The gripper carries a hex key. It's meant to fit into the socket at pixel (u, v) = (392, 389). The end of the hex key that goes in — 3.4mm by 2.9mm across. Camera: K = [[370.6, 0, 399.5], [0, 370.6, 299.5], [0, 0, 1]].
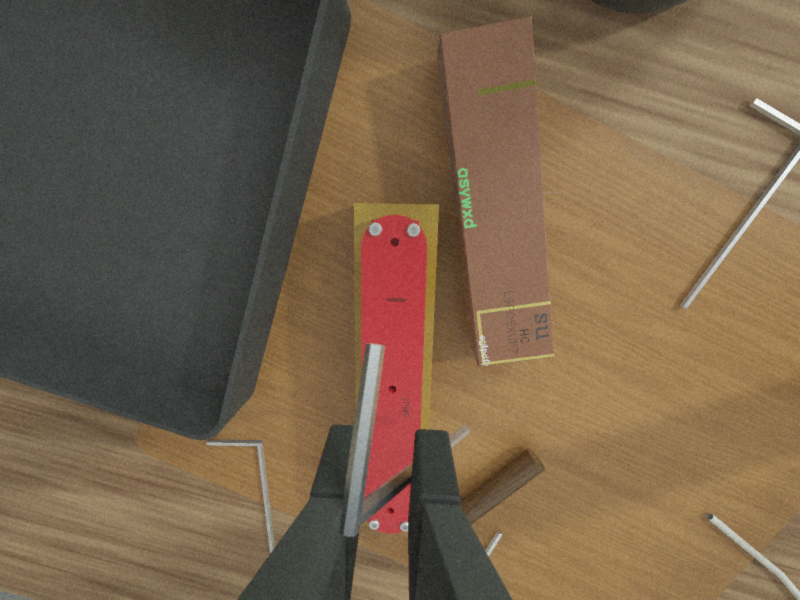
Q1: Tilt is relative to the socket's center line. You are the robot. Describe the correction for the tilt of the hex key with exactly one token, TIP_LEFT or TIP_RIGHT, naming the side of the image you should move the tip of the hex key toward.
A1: TIP_LEFT
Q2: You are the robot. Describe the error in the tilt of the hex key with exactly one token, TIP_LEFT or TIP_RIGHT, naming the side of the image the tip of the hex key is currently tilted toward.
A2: TIP_RIGHT
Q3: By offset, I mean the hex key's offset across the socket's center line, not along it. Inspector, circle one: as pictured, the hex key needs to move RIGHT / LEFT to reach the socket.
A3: Left
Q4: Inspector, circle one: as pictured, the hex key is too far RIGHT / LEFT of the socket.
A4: Right
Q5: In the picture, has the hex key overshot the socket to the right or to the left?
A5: It has overshot to the right.
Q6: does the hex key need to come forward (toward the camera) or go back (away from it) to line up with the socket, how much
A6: forward, 5.5 mm
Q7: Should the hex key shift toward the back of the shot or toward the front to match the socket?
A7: Toward the front
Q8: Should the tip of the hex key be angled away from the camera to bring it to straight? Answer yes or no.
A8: no
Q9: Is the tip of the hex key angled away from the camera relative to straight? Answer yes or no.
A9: yes
